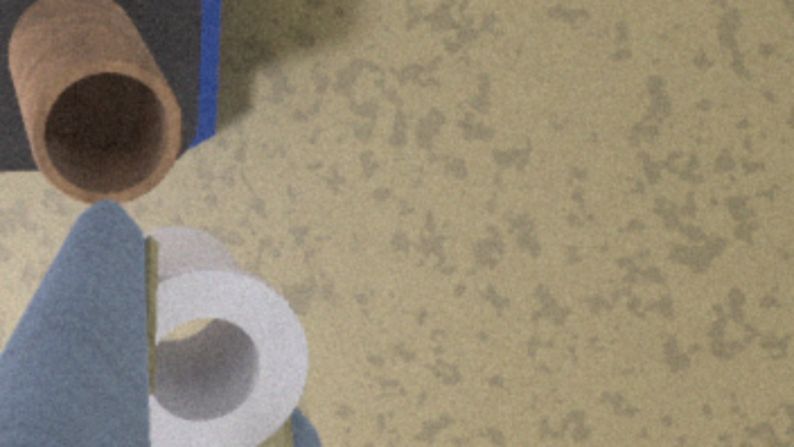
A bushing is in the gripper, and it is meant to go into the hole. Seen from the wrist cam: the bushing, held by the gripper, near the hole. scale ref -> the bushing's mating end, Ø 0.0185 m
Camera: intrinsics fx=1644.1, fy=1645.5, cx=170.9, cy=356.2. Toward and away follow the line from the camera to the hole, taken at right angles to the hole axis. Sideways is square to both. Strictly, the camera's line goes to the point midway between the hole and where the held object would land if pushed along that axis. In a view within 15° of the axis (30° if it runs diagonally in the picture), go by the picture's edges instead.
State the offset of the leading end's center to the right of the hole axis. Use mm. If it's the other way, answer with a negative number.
-0.1
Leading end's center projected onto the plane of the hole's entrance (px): (106,134)
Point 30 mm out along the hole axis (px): (131,193)
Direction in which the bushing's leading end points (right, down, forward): [-0.16, -0.42, 0.89]
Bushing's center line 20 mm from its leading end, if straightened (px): (198,358)
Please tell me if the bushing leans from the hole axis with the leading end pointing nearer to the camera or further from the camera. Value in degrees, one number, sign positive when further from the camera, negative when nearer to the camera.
0
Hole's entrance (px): (107,133)
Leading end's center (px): (172,293)
